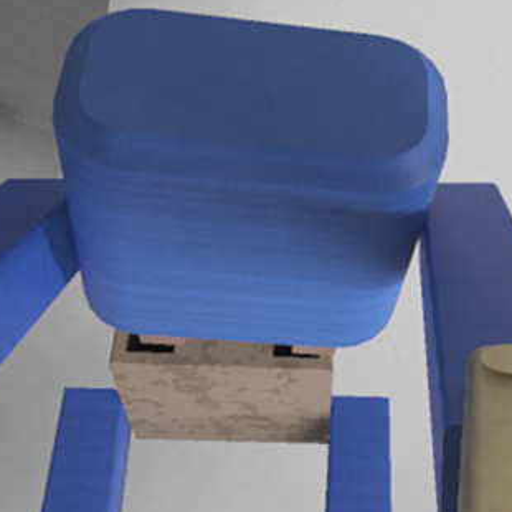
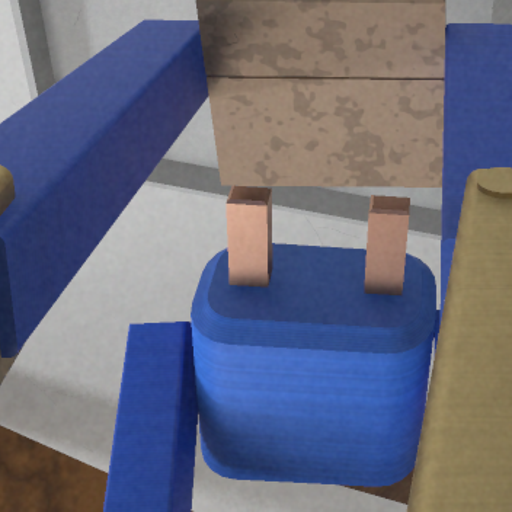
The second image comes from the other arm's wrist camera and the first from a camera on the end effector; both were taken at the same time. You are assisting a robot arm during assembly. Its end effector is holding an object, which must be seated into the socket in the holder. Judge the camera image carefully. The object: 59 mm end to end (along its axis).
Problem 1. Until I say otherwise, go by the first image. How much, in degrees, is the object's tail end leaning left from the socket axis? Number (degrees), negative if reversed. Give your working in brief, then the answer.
Tip at [239, 338]
50 mm back along its center line: [256, 134]
If it were straight, that would be at [219, 139]
The difference has a component of 37.8 px right
At about 9.35 px/mm, that's 37.8 / 9.35 = 4.0 mm
Its tail end leans asin(4.0 / 50) = 5° that way, so its tip points left
Answer: -5

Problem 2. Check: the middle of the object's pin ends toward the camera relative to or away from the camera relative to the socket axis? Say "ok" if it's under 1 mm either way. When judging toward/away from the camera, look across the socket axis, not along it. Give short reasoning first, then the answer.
The first image: tip at [239, 338], socket at [225, 340]
The second image: tip at [319, 198], socket at [336, 168]
Let g be the gap along the axis, d the offset away from the first image's camera, and s the offset to the right in the first image
s ≈ 2.2 mm
In the first image it looks 0.0 mm out along the axis: 0.43 g + 0.9 d - 0.02 s = 0.0
In the second image it looks 4.3 mm out along the axis: 0.78 g - 0.59 d - 0.22 s = 4.3
Solving: g = 4.5 mm, d = -2.1 mm
Answer: Toward

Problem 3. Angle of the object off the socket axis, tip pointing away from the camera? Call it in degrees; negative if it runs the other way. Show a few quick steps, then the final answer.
Tip at [239, 338]
50 mm back along its center line: [256, 134]
If it were straight, that would be at [219, 139]
The difference has a component of 2.5 px away from the camera
At about 7.42 px/mm, that's 2.5 / 7.42 = 0.3 mm
Its tail end leans asin(0.3 / 50) = 0° that way
Answer: 0

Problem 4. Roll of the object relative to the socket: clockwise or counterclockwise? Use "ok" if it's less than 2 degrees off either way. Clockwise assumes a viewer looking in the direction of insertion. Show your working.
Across its tip, its midline runs from [142, 331] to [334, 344]
Matched to the socket, that would run from [142, 331] to [334, 344]
So it's rolled about 0°
Answer: ok

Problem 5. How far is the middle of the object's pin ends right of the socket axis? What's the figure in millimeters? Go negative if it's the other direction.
2.2

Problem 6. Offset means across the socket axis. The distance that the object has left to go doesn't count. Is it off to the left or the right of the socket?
right

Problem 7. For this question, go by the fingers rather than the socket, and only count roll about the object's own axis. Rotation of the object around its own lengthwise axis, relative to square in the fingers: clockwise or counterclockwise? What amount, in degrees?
0 degrees
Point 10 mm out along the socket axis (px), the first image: [221, 311]
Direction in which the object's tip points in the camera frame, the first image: [-0.18, 0.59, 0.79]
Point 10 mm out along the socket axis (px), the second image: [339, 217]
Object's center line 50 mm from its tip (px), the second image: [314, 404]
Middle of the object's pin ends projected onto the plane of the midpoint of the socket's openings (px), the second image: [318, 175]
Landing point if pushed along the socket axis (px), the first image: [241, 350]

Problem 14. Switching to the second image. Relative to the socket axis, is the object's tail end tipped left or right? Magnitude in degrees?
Left, 4 degrees
